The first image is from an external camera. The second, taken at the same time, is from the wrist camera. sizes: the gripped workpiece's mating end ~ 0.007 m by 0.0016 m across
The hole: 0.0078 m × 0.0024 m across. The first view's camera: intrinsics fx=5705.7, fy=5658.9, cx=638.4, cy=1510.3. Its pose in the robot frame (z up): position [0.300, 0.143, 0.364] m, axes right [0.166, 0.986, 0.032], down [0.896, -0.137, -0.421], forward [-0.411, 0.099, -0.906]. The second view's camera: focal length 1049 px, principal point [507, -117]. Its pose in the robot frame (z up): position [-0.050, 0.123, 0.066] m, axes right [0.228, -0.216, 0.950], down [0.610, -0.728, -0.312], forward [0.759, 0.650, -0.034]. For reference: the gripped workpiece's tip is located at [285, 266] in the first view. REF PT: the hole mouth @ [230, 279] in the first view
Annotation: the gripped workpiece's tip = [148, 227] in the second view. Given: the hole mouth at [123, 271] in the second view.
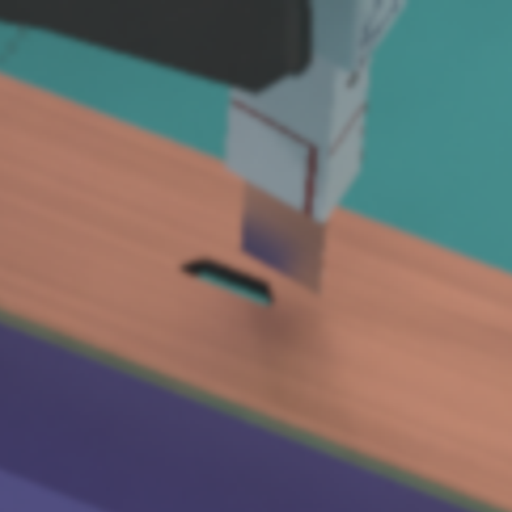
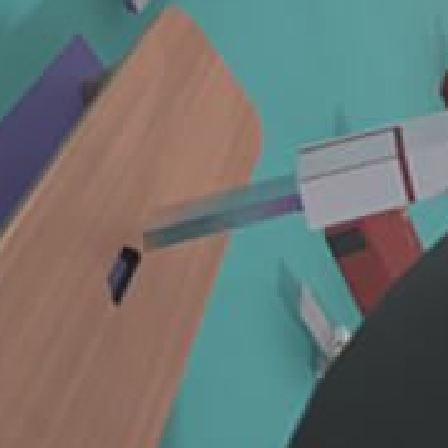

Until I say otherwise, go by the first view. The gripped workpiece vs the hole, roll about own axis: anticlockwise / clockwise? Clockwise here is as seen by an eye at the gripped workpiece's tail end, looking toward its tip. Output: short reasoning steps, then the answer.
Across its tip, its midline runs from [245, 243] to [324, 288]
Matched to the hole, that would run from [244, 246] to [325, 285]
So it's rolled about 4° clockwise
So: Clockwise
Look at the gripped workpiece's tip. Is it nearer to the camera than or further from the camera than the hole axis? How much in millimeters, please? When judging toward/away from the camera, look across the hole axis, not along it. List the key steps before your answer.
The first view: tip at [285, 266], hole at [230, 279]
The second view: tip at [148, 227], hole at [123, 271]
Let g be the gap along the axis, d the offset away from the first view's camera, and s the offset to the right in the first view
s ≈ 3.9 mm
In the first view it looks 1.3 mm out along the axis: 0.73 g + 0.68 d = 1.3
In the second view it looks 3.5 mm out along the axis: 0.86 g - 0.37 d + 0.36 s = 3.5
Solving: g = 2.2 mm, d = -0.5 mm
So: Nearer, 0.5 mm
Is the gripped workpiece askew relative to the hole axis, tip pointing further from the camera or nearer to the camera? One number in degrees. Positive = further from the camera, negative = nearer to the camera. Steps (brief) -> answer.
Tip at [285, 266]
20 mm back along its center line: [295, 135]
If it were straight, that would be at [302, 57]
The difference has a component of 64.9 px nearer to the camera
At about 9.43 px/mm, that's 64.9 / 9.43 = 6.9 mm
Its tail end leans asin(6.9 / 20) = 20° that way, so its tip points further from the camera
So: 20
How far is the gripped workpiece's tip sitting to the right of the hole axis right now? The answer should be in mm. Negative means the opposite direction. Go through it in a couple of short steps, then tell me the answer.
Tip at [285, 266], hole at [230, 279]
Gap along the axis ≈ 2.3 mm
Pushed straight in, it lands at [283, 288]
Its miss has a component of 53.0 px to the right
Scale that way ≈ 13.48 px/mm
Offset = 53.0 / 13.48 = 3.9 mm
So: 3.9
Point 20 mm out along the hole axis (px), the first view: [245, 71]
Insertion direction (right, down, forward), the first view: [-0.11, 0.57, 0.81]
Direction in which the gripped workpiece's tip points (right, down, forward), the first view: [-0.10, 0.26, 0.96]
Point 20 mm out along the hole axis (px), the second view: [308, 172]
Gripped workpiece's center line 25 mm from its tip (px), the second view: [404, 161]
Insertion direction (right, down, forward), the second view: [-0.87, 0.48, 0.08]
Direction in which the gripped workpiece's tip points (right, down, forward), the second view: [-0.97, 0.22, -0.13]
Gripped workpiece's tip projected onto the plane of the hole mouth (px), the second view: [128, 238]
